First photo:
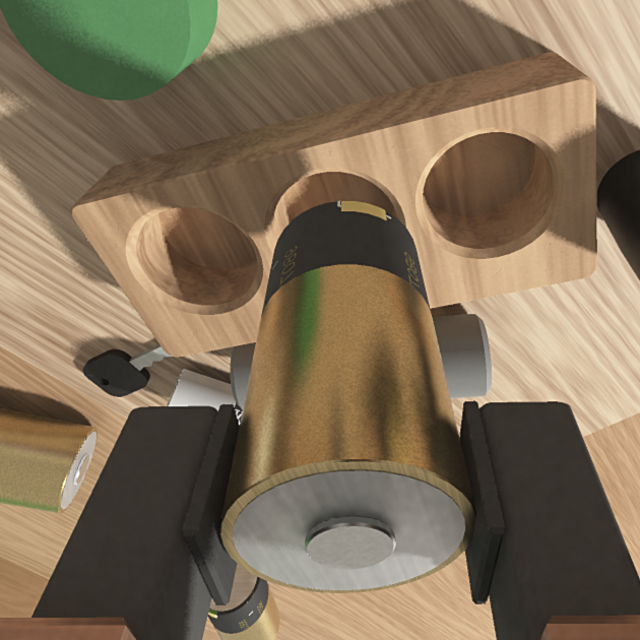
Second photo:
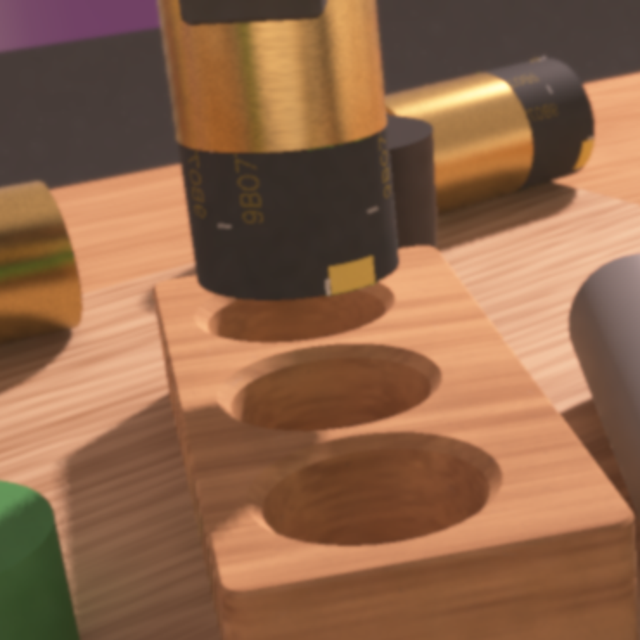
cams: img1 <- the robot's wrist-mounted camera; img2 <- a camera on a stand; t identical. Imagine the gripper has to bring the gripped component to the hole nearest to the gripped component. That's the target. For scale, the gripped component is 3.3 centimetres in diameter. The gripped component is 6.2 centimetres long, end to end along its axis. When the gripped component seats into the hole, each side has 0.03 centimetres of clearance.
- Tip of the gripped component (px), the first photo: (345, 263)
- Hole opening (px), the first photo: (335, 232)
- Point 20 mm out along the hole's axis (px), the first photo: (330, 278)
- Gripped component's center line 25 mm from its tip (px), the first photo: (347, 340)
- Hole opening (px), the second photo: (330, 384)
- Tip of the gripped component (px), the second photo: (299, 272)
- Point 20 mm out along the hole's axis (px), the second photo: (317, 271)
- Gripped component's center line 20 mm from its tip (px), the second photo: (285, 151)
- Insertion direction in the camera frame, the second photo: [0.04, 0.90, 0.44]
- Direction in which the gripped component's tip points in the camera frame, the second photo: [0.04, 0.92, 0.39]
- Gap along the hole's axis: 18.8 mm
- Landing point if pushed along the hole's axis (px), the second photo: (312, 377)
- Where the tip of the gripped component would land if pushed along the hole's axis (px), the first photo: (349, 221)
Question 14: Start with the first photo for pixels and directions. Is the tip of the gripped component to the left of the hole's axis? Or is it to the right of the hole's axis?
Right
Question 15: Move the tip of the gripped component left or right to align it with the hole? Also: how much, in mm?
3.2 mm left
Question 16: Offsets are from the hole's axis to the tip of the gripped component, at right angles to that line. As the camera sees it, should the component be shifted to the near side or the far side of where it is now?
the far side
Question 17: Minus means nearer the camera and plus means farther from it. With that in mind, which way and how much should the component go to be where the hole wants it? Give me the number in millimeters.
+3.8 mm
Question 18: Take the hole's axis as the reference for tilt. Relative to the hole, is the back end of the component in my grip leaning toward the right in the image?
Yes
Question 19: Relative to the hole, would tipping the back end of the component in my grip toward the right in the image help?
No
